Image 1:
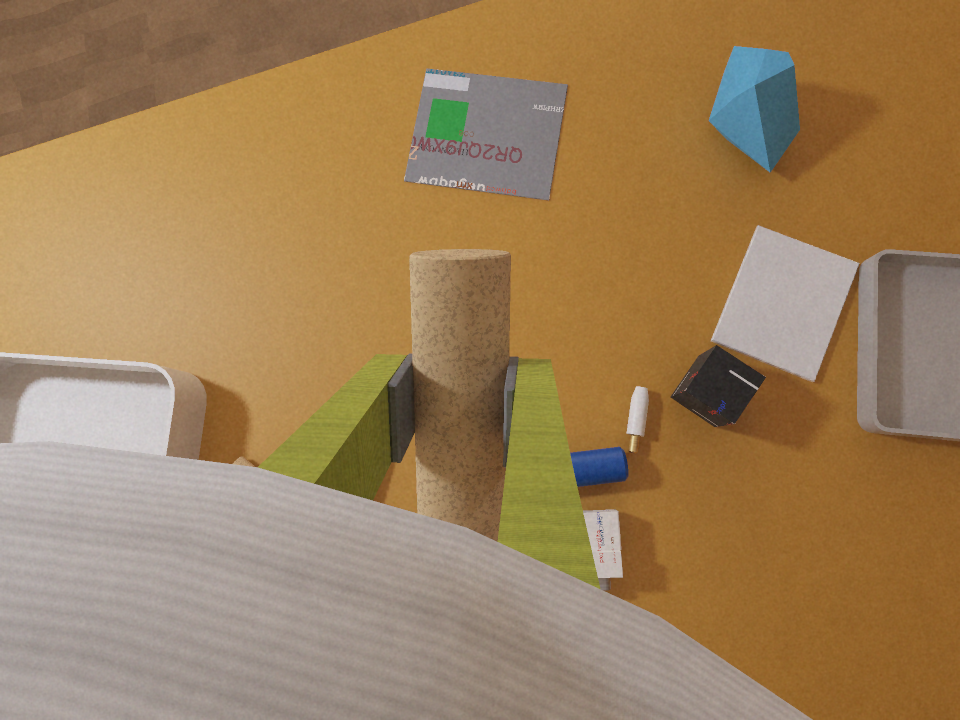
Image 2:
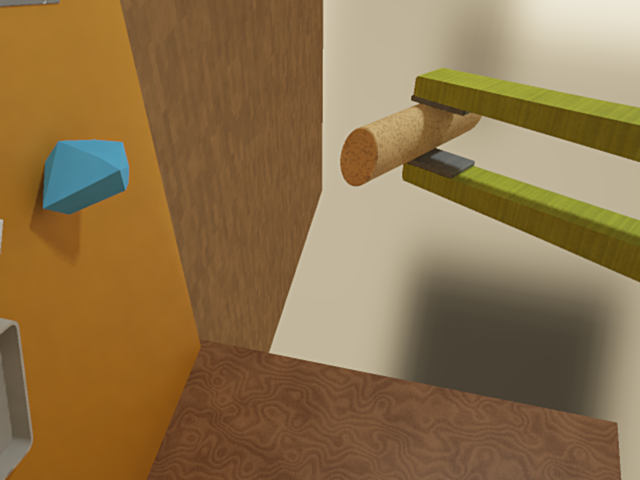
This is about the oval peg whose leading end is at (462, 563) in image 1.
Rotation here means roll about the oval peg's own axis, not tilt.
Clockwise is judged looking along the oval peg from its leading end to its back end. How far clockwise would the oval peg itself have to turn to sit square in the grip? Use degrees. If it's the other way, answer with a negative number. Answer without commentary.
-14

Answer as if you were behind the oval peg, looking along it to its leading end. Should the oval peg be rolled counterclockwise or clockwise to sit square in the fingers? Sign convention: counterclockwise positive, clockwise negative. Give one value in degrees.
-14

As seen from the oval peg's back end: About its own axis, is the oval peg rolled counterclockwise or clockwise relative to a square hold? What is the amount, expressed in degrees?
14° counterclockwise
